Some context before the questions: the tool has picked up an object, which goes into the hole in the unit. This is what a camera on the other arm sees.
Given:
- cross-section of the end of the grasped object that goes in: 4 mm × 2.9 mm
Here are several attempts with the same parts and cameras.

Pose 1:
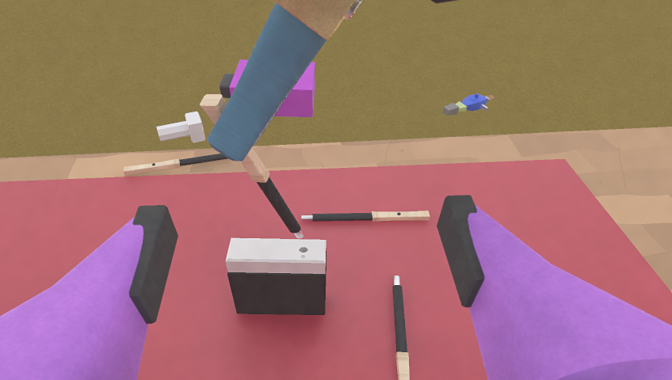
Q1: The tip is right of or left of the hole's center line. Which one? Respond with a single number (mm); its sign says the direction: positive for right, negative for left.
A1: -1.6

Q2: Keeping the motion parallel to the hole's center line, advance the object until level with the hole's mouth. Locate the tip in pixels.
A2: (300, 253)

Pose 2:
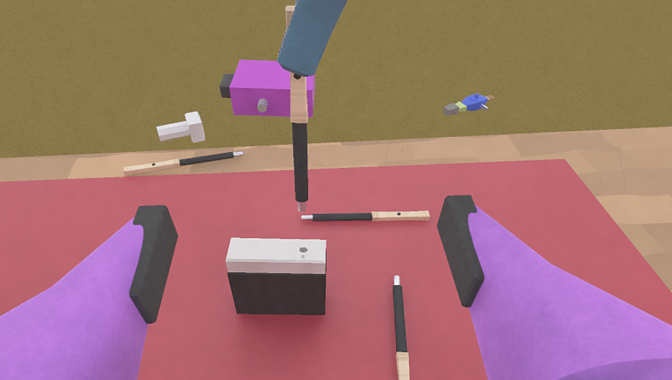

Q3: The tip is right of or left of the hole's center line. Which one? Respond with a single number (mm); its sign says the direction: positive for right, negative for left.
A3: 0.0

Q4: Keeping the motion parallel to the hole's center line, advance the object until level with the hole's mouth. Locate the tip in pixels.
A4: (303, 249)

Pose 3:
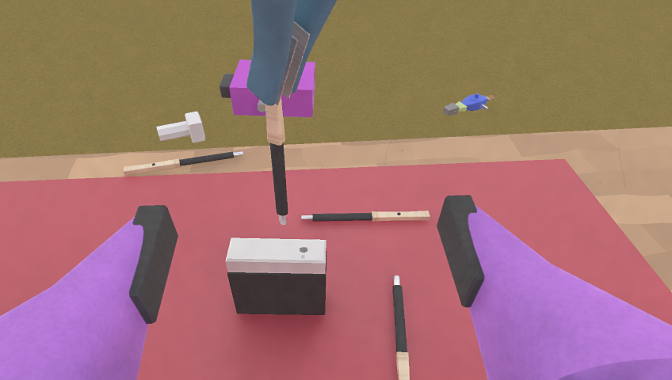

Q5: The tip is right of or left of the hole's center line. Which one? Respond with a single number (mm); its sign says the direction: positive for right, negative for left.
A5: -9.6

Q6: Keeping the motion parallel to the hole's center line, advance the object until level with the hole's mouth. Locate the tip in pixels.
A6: (284, 243)

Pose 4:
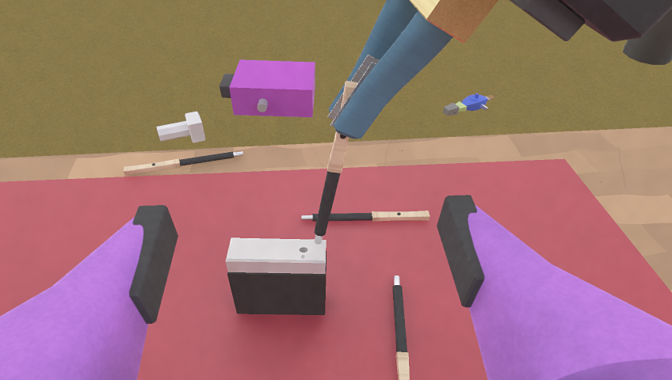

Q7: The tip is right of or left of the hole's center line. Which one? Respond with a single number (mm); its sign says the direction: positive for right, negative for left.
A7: 7.5

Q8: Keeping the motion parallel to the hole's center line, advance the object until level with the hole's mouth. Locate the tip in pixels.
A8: (317, 242)

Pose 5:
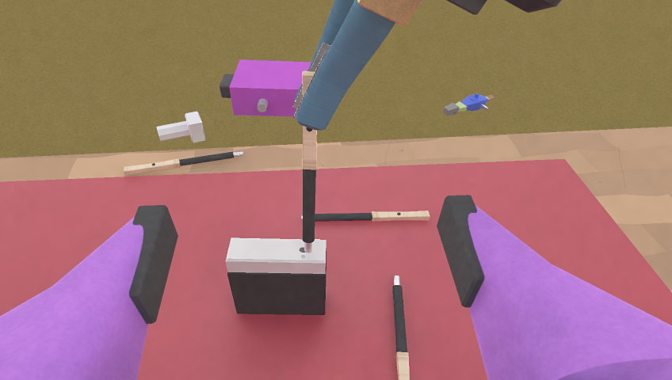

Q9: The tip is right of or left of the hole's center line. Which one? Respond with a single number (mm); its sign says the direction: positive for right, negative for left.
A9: 2.5

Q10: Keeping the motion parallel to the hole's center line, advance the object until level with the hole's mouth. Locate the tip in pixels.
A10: (308, 254)

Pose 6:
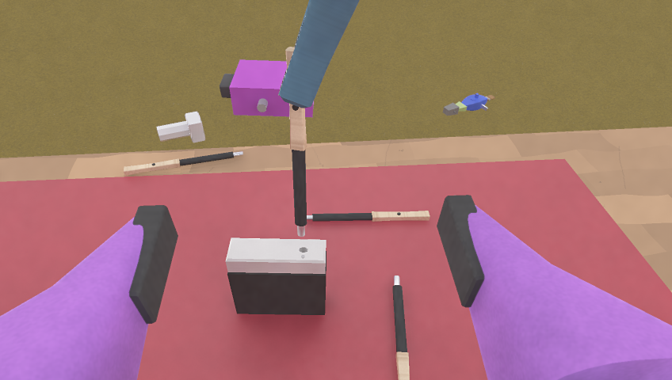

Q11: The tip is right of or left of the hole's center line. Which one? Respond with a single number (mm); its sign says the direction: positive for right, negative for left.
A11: -0.9

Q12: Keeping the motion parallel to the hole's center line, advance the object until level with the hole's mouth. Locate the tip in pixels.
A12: (301, 248)

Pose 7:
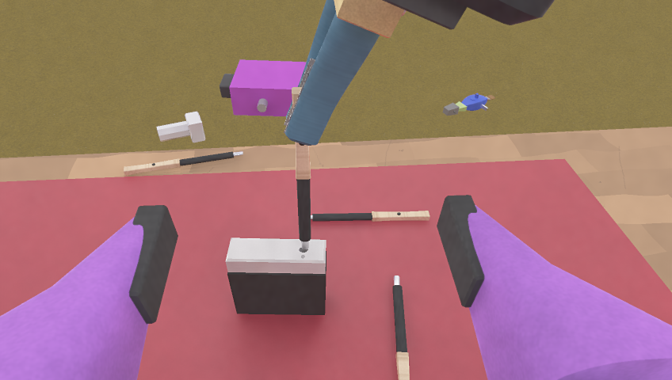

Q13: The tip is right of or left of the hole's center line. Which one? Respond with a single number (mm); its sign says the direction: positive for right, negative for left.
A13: 1.0

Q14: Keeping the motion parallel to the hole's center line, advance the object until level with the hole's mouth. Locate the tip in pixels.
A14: (305, 248)

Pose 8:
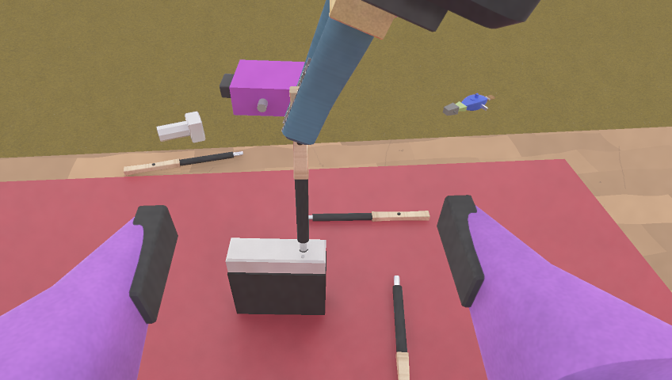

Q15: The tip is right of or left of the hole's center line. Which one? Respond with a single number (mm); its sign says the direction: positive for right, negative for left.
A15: 0.1

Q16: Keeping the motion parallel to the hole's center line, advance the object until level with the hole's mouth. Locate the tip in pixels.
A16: (303, 249)
